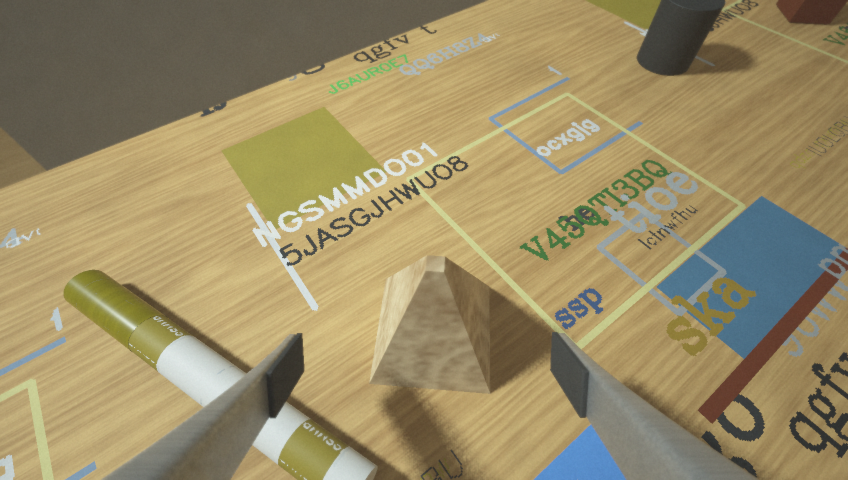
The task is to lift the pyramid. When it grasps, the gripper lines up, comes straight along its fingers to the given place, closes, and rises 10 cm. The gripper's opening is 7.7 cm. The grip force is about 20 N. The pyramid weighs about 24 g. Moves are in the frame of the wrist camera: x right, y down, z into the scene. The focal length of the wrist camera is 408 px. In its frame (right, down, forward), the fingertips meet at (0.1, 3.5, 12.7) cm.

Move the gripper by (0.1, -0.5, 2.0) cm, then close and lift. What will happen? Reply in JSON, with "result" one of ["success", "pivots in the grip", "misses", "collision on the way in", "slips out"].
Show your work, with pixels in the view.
Open fingertips: (322, 323) and (535, 322)
Their height above the table: 1.8 cm
Way in: clear.
The fingers overlap it by 1.5 cm from their tips.
Width at the pads: 3.3 cm
Once gripped, the pads press on it about 20° from head-on.
Weight: about 24 g
Center of mass: (433, 316)
The pads can hold that.
Answer: {"result": "success"}

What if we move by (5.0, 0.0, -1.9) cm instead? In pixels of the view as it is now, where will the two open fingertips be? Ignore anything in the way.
(470, 371) and (761, 370)

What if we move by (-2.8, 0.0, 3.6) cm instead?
(259, 327) and (451, 326)

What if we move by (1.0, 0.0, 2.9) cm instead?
(352, 330) and (553, 330)

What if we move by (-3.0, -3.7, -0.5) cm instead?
(199, 232) and (456, 230)
